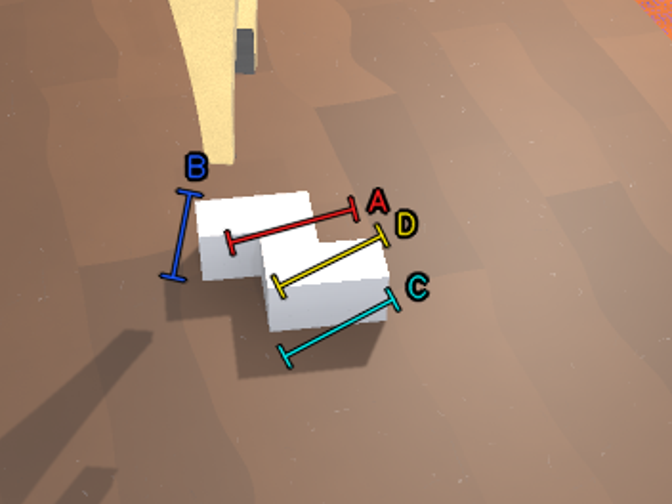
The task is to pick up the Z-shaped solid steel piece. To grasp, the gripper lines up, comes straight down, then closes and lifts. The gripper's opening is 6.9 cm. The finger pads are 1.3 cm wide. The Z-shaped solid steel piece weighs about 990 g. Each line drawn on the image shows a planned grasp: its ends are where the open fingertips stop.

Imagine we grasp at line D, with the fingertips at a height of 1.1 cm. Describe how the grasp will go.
A finger hits the Z-shaped solid steel piece on the way in.
